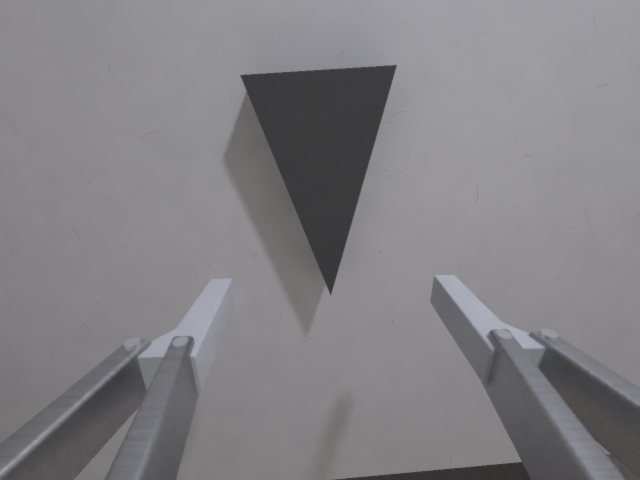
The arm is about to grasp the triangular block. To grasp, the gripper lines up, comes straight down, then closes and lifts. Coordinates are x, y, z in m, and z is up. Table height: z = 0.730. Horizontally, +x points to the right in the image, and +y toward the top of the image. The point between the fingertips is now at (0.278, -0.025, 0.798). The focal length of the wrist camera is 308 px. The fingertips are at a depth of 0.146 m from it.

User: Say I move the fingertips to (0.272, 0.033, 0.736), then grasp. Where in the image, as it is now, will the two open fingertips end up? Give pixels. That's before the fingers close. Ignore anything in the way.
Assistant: (237, 150) and (397, 149)

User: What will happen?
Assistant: It's held firmly, and lifts cleanly.

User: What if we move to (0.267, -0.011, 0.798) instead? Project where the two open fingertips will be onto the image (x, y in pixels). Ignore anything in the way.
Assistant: (207, 266) and (413, 263)

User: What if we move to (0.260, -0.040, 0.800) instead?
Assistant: (198, 322) and (391, 318)
